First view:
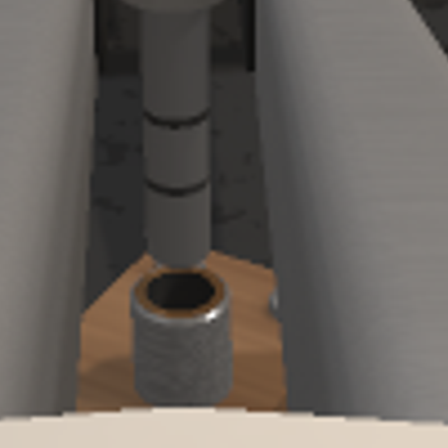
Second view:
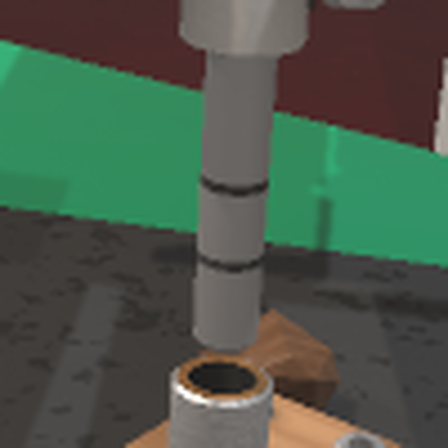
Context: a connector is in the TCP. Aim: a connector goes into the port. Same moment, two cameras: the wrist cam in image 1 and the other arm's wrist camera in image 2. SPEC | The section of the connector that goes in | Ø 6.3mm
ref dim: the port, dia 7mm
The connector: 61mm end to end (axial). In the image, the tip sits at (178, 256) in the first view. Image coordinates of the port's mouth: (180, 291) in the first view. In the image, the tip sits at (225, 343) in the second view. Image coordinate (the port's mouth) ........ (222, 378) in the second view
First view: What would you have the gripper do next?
It's lined up and straight, so slide it straight in.
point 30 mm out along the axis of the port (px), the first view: (170, 25)
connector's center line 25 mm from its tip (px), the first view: (174, 33)
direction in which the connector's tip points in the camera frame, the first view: [0.04, 0.93, 0.36]
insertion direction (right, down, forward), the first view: [0.05, 0.93, 0.36]
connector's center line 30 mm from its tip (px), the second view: (242, 36)
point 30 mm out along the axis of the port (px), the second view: (244, 80)
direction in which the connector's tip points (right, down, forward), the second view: [-0.07, 0.81, 0.59]
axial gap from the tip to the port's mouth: 4.0 mm
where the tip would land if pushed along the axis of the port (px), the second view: (222, 379)
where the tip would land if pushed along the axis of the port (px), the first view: (180, 290)
